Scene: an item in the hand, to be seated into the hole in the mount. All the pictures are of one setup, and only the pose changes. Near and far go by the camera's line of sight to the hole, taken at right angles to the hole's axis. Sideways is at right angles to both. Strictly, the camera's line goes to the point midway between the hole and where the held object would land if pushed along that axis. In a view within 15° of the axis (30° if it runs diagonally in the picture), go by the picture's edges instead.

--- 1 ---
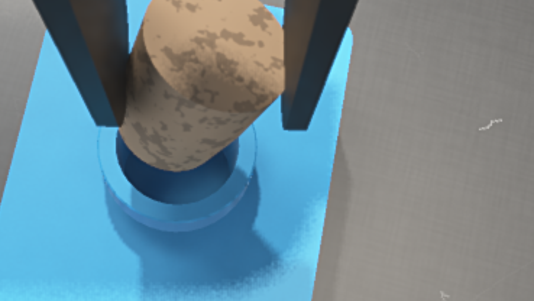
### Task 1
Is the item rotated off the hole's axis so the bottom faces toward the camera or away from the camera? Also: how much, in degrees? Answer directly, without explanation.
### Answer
Toward, 12 degrees
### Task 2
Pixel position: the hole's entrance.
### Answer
(177, 144)
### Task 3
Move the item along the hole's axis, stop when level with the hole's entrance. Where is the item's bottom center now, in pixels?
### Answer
(169, 141)
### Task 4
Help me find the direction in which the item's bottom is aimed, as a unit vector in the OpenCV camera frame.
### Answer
[-0.36, 0.41, 0.84]

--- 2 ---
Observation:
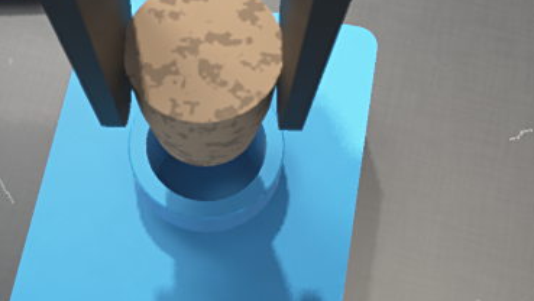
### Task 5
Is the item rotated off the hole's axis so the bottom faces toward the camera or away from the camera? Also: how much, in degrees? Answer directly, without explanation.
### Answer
0 degrees
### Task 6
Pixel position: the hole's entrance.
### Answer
(206, 143)
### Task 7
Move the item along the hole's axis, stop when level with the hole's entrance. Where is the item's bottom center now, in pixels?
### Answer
(206, 143)
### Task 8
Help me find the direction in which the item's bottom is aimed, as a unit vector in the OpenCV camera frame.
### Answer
[0.00, 0.32, 0.95]

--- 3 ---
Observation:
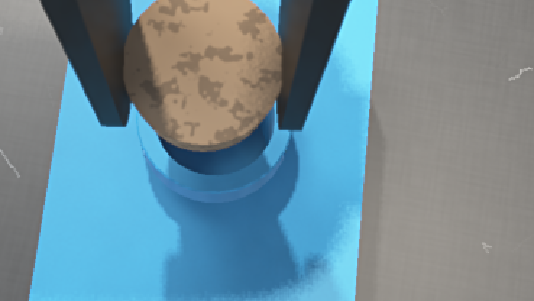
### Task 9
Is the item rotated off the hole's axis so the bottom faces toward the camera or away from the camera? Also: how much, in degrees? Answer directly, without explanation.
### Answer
Away, 7 degrees
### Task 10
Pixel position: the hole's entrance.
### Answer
(214, 116)
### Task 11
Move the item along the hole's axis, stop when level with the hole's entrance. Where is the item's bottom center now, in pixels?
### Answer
(204, 118)
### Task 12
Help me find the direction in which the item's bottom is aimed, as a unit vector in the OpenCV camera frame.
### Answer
[-0.02, 0.09, 1.00]

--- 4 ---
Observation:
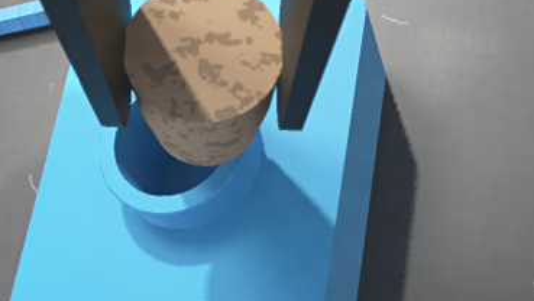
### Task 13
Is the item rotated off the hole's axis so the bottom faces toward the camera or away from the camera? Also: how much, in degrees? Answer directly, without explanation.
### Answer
Away, 13 degrees
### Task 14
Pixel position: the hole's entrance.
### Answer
(170, 137)
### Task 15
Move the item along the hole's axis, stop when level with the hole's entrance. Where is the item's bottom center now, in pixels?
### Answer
(215, 128)
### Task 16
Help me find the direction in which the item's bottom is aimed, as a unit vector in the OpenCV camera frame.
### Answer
[0.00, 0.32, 0.95]

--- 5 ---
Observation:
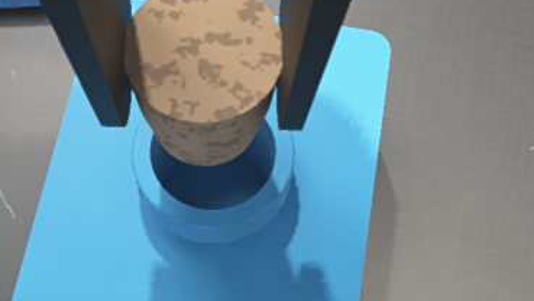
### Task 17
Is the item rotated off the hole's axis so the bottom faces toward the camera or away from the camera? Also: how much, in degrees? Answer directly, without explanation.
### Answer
Away, 2 degrees
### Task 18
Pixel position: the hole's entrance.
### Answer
(212, 150)
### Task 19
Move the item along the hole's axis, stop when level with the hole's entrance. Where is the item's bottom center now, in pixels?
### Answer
(206, 133)
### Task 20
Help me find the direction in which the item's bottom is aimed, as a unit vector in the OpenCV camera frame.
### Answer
[0.00, 0.32, 0.95]

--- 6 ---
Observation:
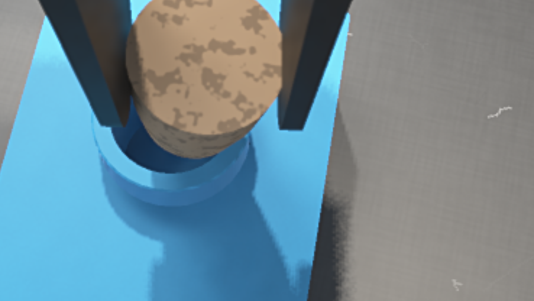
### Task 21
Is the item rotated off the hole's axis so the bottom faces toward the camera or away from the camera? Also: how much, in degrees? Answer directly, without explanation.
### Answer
Away, 7 degrees
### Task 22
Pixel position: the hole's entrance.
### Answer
(171, 115)
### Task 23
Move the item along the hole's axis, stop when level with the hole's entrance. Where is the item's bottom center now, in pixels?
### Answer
(194, 125)
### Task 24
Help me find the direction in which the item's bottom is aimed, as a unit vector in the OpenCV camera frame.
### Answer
[-0.11, 0.20, 0.97]

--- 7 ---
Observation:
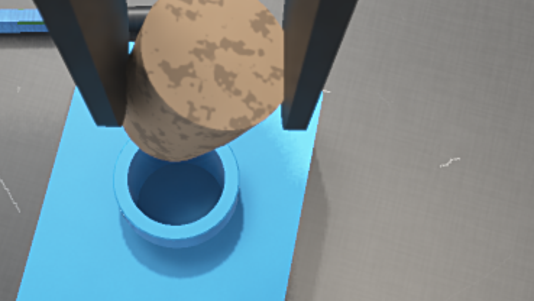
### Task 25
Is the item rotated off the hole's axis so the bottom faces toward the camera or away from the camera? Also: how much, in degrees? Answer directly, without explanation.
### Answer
Away, 4 degrees
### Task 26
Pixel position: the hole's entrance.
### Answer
(176, 177)
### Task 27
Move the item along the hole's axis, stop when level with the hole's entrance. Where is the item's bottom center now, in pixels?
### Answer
(182, 187)
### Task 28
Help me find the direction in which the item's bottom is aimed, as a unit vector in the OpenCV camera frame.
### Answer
[-0.34, 0.25, 0.91]

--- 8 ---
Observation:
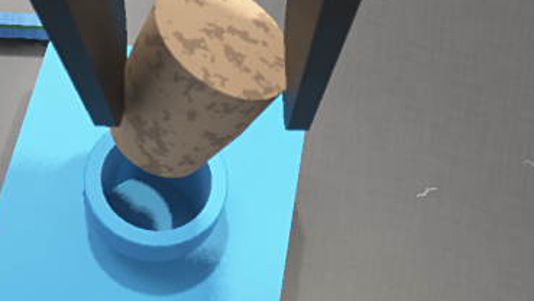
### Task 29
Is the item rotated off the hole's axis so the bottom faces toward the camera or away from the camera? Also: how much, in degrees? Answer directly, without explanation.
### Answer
Toward, 15 degrees
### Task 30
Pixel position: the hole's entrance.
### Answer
(157, 178)
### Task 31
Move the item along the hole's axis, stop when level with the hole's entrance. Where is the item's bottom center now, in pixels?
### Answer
(146, 196)
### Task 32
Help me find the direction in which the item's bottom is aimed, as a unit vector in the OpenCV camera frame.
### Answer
[-0.47, 0.53, 0.71]
